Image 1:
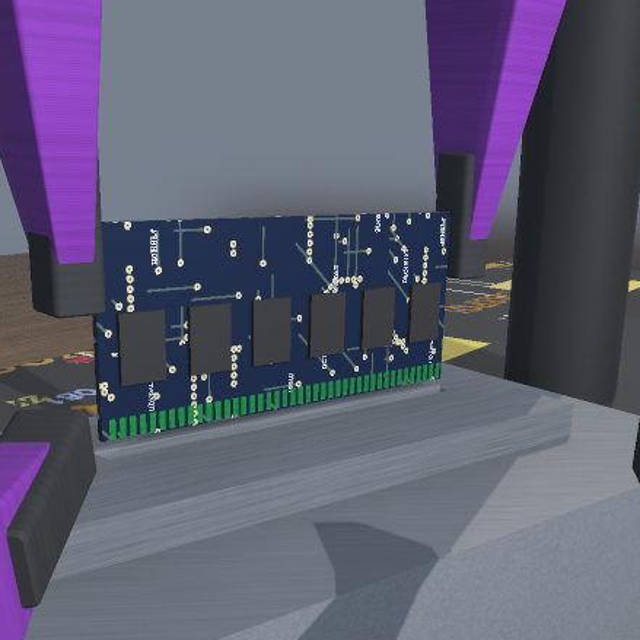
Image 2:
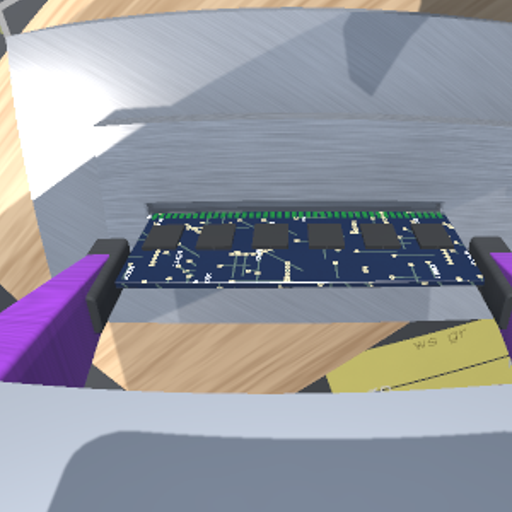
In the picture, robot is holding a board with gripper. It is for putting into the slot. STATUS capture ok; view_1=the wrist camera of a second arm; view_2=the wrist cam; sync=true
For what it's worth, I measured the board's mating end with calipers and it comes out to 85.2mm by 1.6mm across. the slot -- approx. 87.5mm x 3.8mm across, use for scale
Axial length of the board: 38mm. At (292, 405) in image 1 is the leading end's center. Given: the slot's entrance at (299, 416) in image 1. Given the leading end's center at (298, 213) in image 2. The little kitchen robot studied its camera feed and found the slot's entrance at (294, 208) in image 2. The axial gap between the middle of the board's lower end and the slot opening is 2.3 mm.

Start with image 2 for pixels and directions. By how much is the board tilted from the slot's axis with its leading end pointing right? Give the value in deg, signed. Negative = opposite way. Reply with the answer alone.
0
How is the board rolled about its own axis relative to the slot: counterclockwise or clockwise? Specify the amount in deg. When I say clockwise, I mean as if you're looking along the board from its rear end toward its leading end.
0 degrees
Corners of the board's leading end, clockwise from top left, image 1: (108, 439), (429, 378), (434, 380), (113, 441)
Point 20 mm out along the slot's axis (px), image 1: (300, 319)
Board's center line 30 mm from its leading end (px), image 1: (294, 257)
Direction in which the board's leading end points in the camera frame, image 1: [-0.05, 0.95, 0.32]
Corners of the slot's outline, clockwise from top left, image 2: (146, 205), (442, 203), (440, 215), (147, 216)
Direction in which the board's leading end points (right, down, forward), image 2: [-0.04, -0.50, 0.86]
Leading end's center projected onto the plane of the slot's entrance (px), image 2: (298, 210)
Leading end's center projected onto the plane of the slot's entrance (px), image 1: (292, 416)
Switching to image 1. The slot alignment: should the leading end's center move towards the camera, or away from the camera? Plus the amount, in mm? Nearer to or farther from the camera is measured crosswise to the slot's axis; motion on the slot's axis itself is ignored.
Away, 0.3 mm
